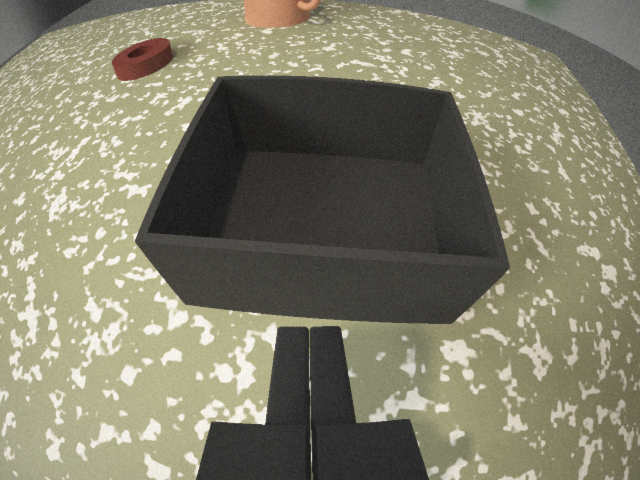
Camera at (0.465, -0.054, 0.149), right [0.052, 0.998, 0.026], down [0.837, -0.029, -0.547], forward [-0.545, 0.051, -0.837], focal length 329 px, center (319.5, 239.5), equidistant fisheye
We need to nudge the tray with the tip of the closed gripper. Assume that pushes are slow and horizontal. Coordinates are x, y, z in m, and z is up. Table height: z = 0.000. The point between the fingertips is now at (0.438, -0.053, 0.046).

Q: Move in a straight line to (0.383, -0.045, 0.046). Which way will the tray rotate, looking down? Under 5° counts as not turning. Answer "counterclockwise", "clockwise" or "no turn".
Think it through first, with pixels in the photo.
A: The push goes from (309, 346) to (324, 207).
In the photo, it goes mostly up.
The center of mass is at (326, 196). Projected to the push's height, it's at (328, 161).
The push's line passes through the center of mass.
Pushing up, through the center of mass, slides it with almost no turn.
Answer: no turn

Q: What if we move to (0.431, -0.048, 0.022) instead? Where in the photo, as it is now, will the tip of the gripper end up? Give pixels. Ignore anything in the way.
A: (322, 344)
